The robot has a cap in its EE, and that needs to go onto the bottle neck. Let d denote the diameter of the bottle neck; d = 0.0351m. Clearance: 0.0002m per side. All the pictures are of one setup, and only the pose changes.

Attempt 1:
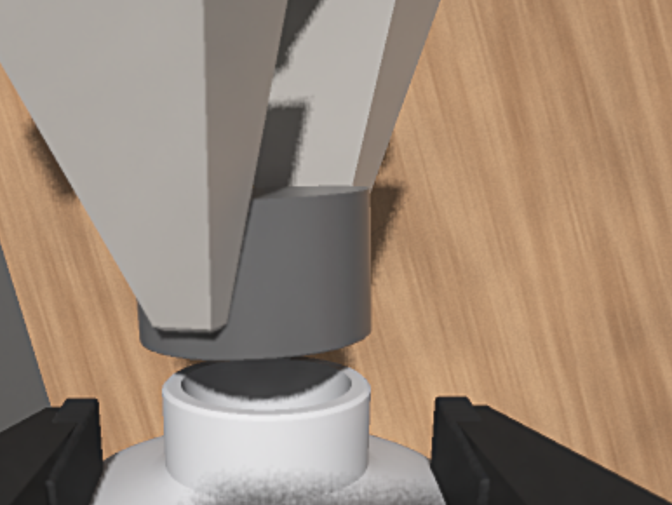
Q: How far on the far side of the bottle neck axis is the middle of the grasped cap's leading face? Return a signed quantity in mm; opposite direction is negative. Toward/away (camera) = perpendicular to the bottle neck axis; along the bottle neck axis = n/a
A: 5.9
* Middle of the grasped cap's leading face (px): (255, 334)
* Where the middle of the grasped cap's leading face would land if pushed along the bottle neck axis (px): (256, 371)
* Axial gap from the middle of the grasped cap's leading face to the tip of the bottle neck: 6.8 mm

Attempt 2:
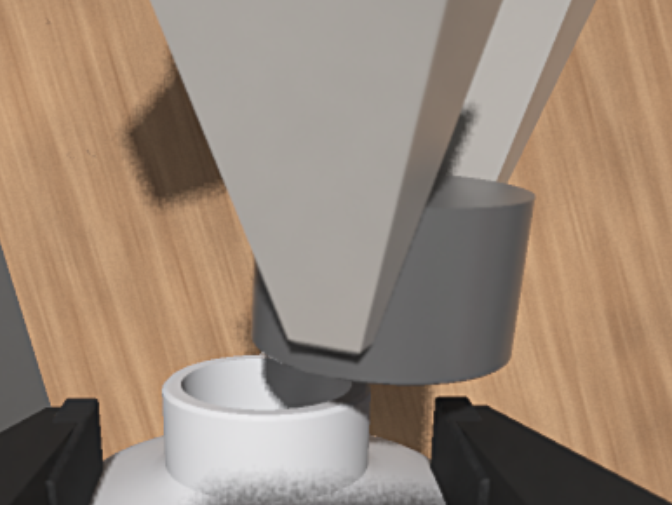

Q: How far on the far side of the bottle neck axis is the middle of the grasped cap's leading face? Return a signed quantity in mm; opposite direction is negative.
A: -8.2
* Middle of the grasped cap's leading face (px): (379, 341)
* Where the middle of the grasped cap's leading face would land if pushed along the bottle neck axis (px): (376, 398)
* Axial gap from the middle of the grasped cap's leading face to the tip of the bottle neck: 9.3 mm

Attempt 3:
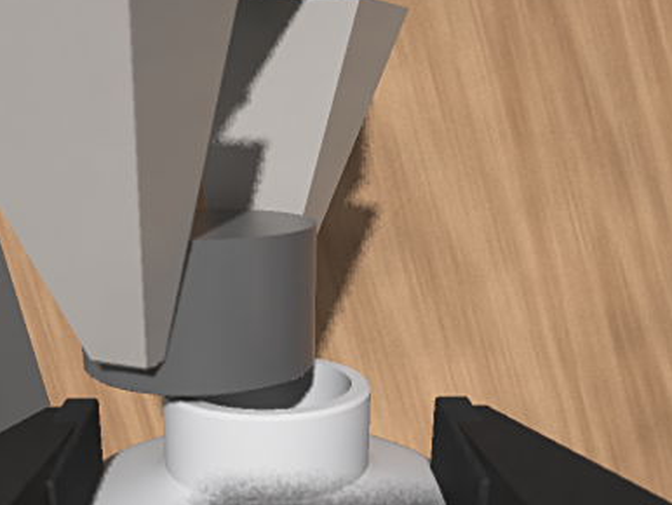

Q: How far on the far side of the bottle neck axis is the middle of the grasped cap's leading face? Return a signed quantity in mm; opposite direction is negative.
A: 5.5
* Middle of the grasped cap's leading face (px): (199, 360)
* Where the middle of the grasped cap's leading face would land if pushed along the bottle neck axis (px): (200, 373)
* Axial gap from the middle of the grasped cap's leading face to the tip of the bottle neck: 2.3 mm

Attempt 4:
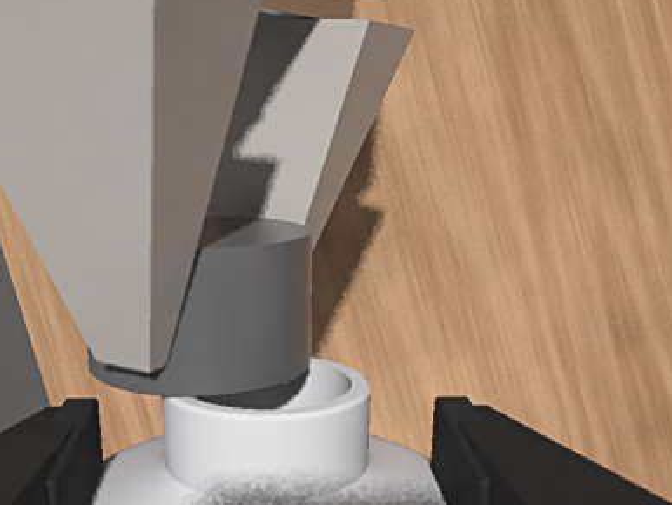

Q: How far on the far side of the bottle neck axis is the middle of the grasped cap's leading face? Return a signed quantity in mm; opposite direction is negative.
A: 11.6
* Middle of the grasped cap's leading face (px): (200, 362)
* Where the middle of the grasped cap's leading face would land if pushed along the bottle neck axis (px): (200, 363)
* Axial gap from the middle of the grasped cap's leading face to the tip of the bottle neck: 0.1 mm

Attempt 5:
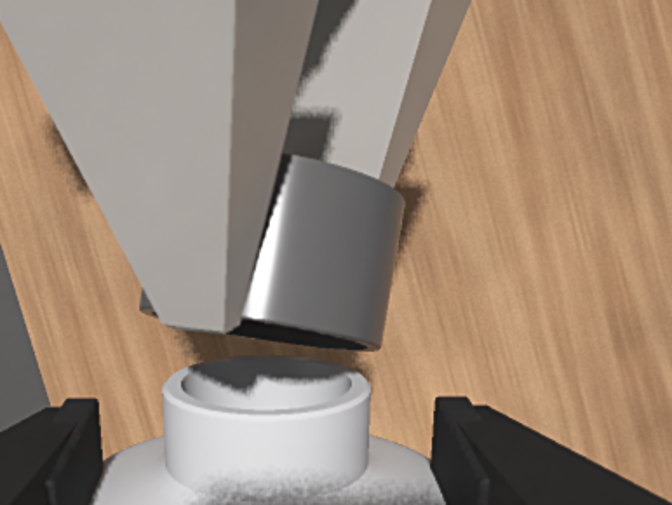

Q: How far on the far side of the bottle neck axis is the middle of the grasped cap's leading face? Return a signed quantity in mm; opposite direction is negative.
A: -2.0
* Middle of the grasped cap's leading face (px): (259, 331)
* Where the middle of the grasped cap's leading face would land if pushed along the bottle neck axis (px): (260, 385)
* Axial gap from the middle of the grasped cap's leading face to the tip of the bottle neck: 9.2 mm

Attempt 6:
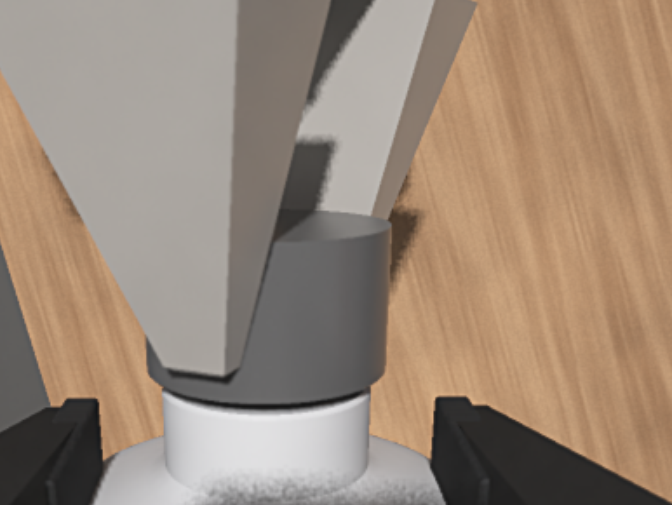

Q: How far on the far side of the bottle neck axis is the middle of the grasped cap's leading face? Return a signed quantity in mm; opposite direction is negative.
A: 0.0
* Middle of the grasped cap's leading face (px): (266, 366)
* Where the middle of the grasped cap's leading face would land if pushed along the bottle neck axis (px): (266, 381)
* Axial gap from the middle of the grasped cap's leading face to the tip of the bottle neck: 2.7 mm

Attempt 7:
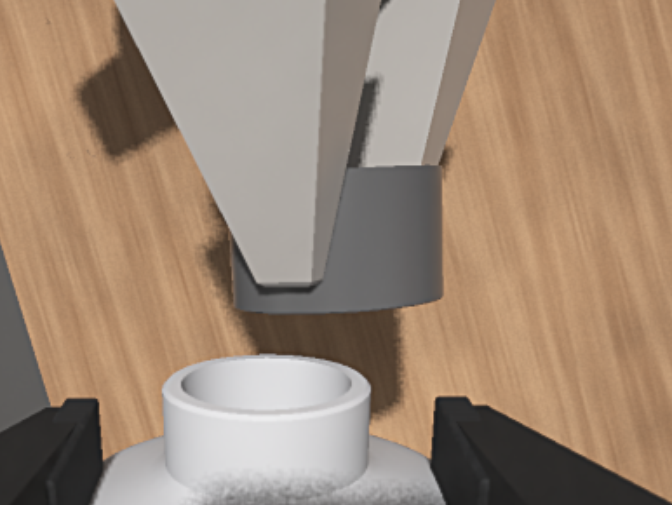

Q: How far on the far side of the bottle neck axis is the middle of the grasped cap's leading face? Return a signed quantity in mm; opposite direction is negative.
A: 24.7
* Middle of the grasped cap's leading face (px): (337, 301)
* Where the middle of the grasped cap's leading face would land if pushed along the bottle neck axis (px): (336, 344)
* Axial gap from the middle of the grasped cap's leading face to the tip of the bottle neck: 8.5 mm

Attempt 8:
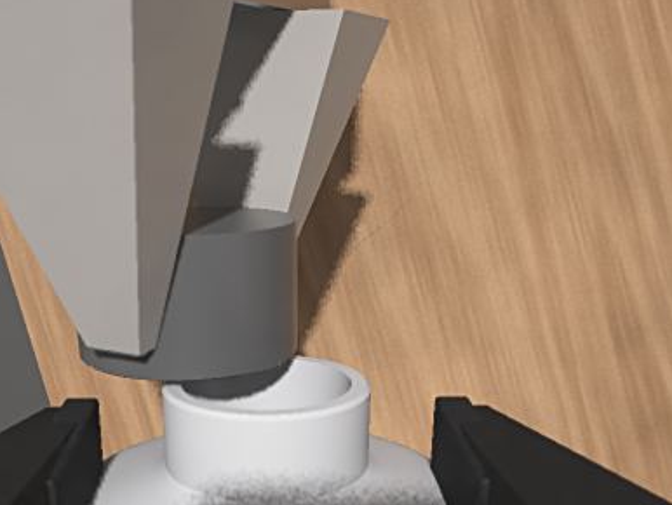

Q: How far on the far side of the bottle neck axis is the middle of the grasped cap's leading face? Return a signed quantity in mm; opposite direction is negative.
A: 15.7
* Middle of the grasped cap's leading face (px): (188, 349)
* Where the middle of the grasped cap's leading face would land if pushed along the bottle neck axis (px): (189, 357)
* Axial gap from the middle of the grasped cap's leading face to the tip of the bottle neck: 1.6 mm
